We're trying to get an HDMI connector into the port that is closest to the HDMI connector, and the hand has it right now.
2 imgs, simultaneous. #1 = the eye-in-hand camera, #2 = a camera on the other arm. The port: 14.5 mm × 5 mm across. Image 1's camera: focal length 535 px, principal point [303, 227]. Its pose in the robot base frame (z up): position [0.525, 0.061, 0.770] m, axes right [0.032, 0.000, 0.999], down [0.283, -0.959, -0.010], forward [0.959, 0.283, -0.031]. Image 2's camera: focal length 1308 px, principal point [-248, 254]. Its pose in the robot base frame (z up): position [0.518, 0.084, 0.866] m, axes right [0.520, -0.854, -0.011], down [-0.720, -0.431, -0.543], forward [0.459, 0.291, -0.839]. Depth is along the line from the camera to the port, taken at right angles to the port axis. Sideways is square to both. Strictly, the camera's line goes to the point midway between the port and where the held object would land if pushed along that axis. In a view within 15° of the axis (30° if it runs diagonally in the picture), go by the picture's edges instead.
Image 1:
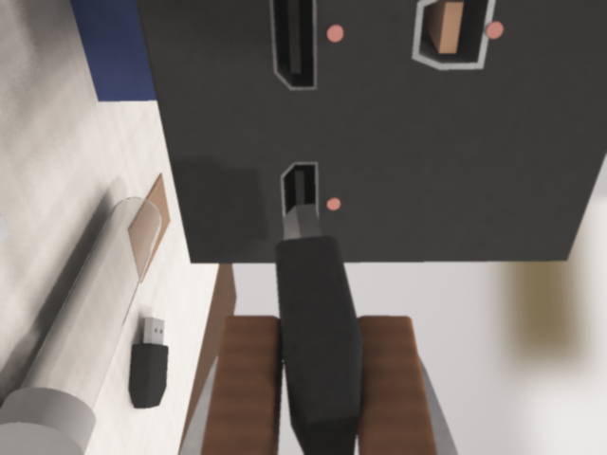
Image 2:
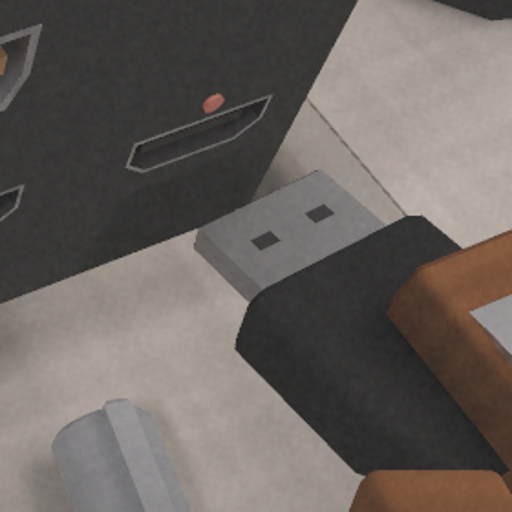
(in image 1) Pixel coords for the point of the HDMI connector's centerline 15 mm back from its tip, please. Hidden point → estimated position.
[313, 324]
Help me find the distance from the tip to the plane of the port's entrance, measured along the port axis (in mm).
9.6
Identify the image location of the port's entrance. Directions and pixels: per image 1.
[300, 203]
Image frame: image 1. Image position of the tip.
[299, 240]
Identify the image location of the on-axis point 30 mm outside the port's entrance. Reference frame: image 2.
[396, 398]
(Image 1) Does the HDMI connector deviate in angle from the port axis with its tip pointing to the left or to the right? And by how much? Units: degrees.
8° left
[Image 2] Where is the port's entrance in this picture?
[196, 137]
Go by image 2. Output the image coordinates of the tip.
[253, 213]
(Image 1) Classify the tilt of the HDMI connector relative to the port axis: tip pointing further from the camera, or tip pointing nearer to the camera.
nearer
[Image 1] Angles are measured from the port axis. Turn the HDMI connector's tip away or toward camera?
away
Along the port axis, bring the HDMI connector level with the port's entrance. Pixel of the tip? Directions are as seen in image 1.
[300, 202]
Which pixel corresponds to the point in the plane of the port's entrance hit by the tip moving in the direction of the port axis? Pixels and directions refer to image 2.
[195, 137]
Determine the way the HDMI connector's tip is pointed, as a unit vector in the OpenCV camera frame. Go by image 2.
[-0.47, -0.66, 0.59]
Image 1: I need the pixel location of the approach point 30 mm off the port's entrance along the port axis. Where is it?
[294, 353]
